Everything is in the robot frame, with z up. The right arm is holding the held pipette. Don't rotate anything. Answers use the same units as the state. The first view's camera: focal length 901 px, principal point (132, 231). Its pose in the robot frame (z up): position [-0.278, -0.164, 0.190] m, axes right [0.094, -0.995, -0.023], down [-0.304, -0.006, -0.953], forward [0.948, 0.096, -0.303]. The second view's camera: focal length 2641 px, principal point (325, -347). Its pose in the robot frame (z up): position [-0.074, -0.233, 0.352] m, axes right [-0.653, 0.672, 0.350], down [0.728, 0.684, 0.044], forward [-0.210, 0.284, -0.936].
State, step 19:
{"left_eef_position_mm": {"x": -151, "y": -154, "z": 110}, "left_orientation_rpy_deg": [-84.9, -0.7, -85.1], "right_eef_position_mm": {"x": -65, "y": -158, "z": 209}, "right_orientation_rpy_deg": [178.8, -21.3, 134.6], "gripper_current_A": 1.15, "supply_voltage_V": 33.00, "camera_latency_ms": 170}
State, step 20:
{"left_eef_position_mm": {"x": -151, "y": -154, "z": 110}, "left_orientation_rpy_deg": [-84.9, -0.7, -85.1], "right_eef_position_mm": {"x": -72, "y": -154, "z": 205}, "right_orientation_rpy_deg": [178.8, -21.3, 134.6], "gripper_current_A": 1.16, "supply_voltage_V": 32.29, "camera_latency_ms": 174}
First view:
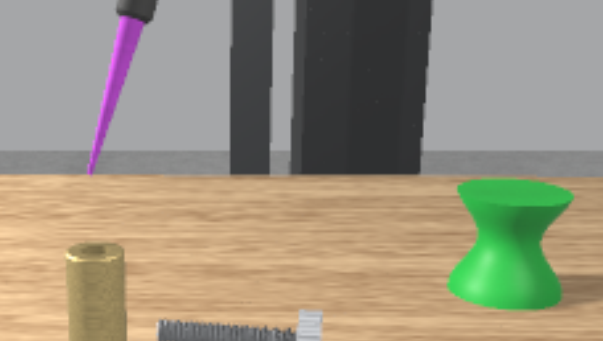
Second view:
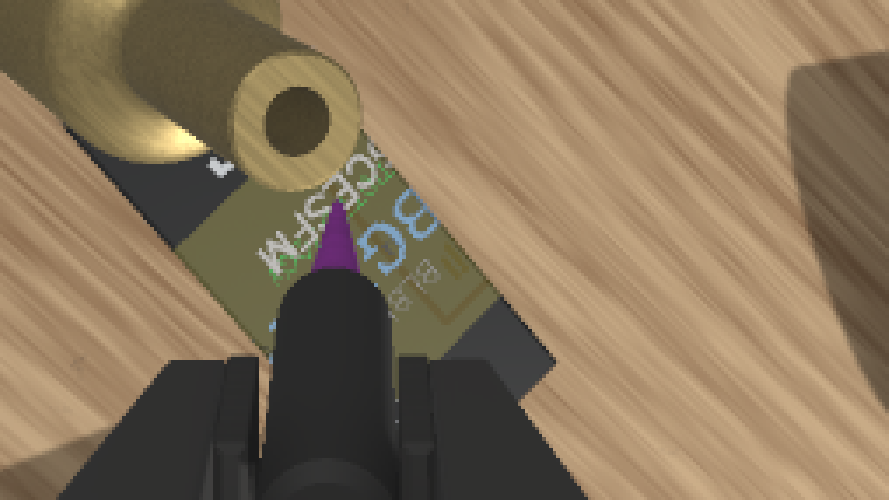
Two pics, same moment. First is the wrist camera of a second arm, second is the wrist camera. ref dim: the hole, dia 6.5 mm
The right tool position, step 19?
{"x": -65, "y": -158, "z": 209}

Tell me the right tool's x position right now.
-72 mm

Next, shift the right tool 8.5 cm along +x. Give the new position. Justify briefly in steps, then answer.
Now at {"x": -72, "y": -154, "z": 205}
Move by {"x": 85, "y": 0, "z": 0}
x: -72 + 85 = 13
y: -154 + 0 = -154
z: 205 + 0 = 205
So: {"x": 13, "y": -154, "z": 205}

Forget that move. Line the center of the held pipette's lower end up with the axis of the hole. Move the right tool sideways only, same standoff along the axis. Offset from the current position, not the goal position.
{"x": -4, "y": -1, "z": 0}
